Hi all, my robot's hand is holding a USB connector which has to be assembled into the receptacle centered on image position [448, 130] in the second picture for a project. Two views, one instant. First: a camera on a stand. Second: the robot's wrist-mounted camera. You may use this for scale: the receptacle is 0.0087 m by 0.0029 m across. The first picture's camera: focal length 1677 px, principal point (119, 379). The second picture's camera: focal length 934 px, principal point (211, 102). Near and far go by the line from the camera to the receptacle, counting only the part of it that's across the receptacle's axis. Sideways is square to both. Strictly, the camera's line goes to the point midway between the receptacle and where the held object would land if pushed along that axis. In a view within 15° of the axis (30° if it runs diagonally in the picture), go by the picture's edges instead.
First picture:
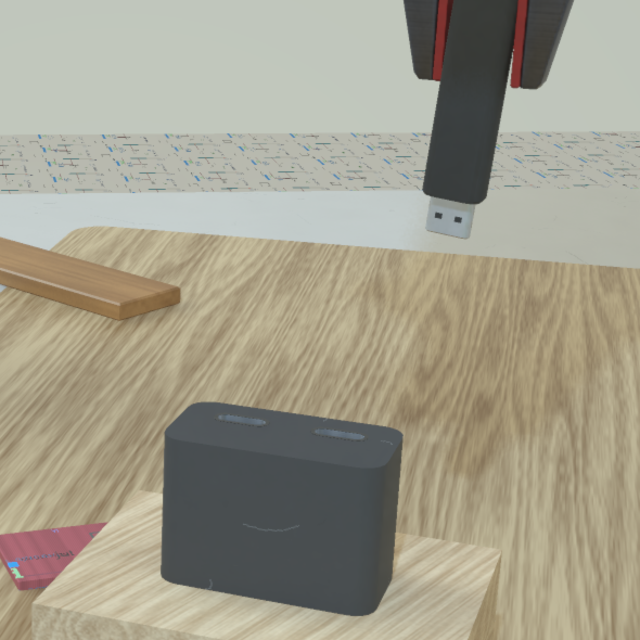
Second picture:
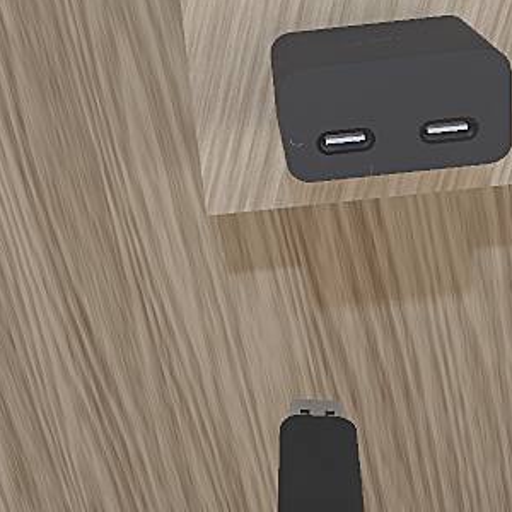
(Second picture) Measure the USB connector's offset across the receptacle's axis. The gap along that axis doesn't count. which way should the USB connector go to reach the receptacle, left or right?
right
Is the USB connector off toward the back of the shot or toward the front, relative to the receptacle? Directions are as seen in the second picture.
Toward the back
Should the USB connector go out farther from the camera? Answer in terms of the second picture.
No
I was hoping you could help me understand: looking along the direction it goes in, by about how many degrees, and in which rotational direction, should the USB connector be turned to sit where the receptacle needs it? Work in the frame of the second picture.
6° counterclockwise
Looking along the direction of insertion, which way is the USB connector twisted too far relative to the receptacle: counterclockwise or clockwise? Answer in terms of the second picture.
clockwise
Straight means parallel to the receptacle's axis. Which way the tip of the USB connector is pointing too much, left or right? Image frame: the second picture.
It points too much to the right.
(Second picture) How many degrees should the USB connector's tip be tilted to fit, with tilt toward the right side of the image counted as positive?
-5°
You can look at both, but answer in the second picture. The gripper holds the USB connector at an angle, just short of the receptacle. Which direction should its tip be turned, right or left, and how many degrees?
Left, 5 degrees
